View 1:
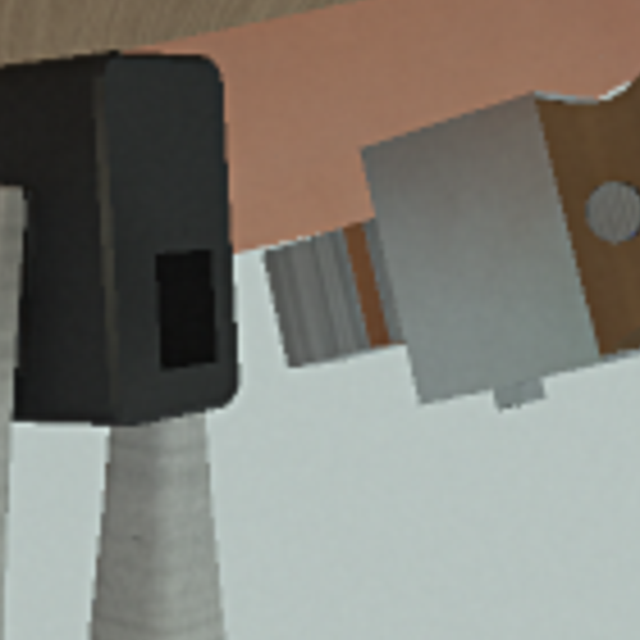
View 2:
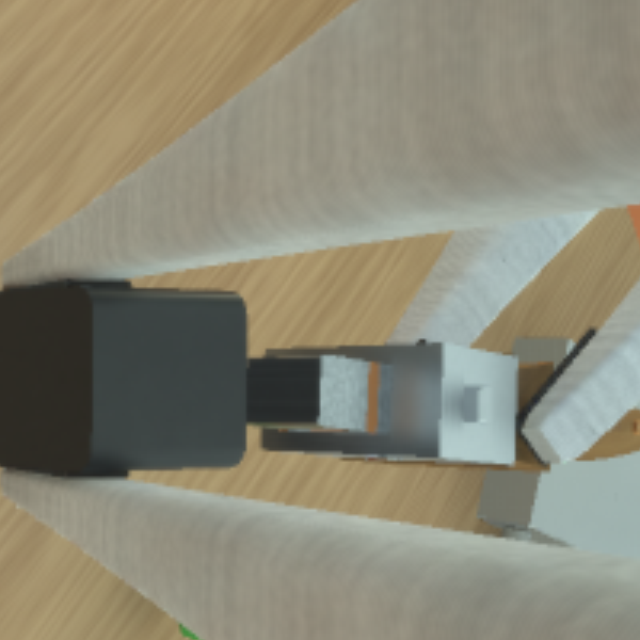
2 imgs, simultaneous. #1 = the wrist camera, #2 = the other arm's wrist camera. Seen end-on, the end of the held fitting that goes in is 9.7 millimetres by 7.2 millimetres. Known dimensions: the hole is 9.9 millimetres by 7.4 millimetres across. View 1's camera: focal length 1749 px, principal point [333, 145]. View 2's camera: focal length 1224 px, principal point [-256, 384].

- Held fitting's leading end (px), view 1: [297, 308]
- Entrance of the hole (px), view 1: [187, 308]
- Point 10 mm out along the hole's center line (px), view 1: [279, 307]
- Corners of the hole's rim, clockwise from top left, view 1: [154, 253], [211, 248], [217, 361], [161, 371]
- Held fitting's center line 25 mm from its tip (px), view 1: [570, 232]
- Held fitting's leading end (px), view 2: [278, 390]
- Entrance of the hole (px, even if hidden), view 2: [183, 390]
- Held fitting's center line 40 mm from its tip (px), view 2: [478, 417]
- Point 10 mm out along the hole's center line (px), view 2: [262, 390]
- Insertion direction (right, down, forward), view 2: [-0.94, 0.00, -0.35]
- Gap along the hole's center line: 11.9 mm
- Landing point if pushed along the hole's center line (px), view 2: [184, 390]
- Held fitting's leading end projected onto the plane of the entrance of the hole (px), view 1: [187, 309]

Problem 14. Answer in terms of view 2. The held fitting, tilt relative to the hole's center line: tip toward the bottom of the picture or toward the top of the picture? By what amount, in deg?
Up, 5°

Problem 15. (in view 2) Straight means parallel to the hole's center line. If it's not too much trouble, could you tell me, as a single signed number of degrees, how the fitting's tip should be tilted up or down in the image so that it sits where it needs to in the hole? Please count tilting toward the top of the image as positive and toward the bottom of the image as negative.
-5°

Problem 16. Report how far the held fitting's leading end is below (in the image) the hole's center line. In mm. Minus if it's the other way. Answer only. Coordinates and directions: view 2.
0.0

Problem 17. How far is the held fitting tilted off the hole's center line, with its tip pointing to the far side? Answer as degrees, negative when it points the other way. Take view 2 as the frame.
-12

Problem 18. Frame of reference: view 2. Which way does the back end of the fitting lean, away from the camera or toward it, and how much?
Away from the camera, 12 degrees.

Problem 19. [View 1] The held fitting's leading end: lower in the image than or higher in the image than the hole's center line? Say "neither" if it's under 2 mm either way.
neither

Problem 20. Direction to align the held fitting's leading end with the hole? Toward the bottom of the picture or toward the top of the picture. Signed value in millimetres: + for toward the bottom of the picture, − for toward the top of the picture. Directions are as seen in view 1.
-0.1
